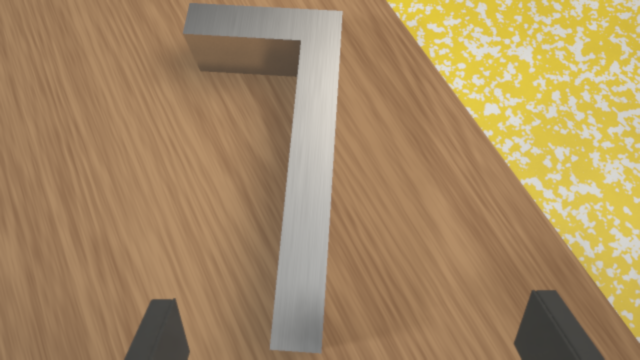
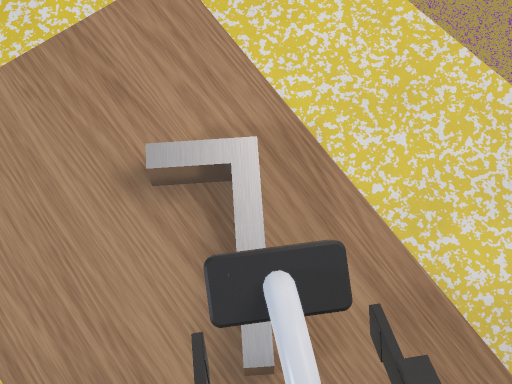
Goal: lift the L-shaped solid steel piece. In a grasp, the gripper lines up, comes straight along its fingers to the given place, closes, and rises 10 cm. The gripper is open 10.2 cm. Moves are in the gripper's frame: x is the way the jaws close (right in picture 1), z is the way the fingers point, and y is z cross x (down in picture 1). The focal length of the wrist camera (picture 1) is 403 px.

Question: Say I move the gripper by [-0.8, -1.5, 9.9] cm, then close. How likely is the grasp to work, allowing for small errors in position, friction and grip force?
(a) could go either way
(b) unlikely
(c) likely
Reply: a
